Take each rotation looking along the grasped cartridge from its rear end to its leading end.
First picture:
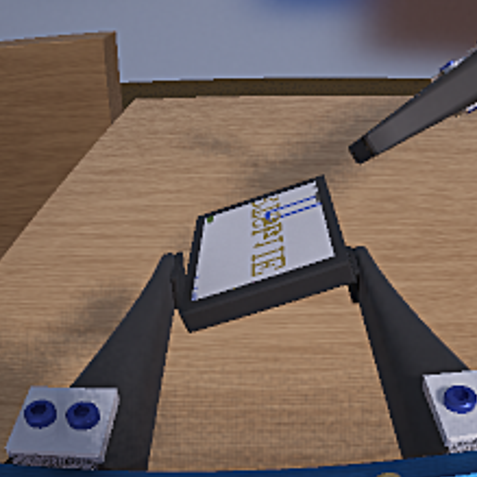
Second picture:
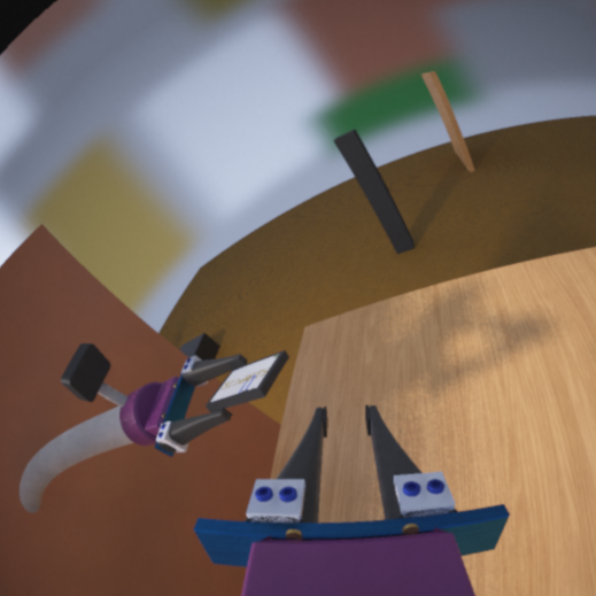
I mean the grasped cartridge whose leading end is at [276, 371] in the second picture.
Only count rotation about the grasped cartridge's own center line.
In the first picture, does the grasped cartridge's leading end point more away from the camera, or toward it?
away
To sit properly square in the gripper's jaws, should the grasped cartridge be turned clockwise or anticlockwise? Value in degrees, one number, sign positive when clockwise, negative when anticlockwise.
18
